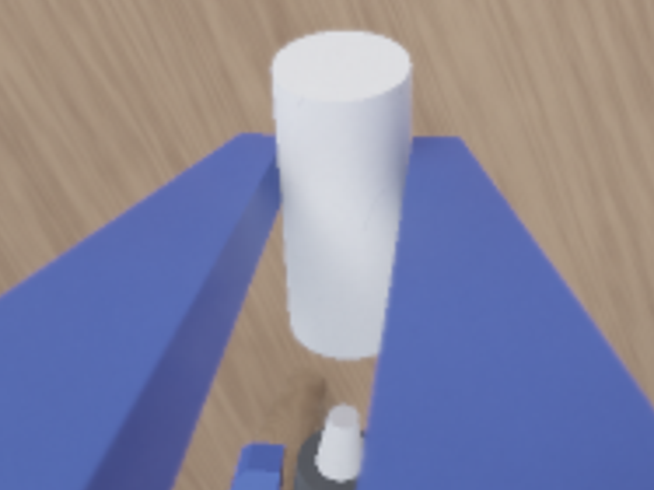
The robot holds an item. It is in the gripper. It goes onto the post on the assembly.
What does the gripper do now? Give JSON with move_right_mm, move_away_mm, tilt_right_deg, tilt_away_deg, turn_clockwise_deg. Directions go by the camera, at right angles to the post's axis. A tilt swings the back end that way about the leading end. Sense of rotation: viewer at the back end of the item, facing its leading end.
{"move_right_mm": 0.0, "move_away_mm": -5.8, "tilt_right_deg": 5, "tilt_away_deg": -4, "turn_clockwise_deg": 0}
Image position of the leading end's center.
[351, 316]
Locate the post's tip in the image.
[343, 416]
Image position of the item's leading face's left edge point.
[290, 316]
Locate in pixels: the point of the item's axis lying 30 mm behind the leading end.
[343, 119]
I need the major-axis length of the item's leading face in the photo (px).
122 px
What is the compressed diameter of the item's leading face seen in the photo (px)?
84 px
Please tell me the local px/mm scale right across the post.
7.7
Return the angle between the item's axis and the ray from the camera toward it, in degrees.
48°
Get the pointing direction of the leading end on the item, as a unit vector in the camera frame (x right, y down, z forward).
[0.01, 0.87, 0.49]
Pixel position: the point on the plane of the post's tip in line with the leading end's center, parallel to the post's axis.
[346, 381]
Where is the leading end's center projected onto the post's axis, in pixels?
[349, 351]
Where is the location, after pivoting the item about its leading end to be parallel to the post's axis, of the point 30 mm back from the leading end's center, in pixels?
[366, 131]
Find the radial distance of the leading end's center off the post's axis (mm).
5.8 mm
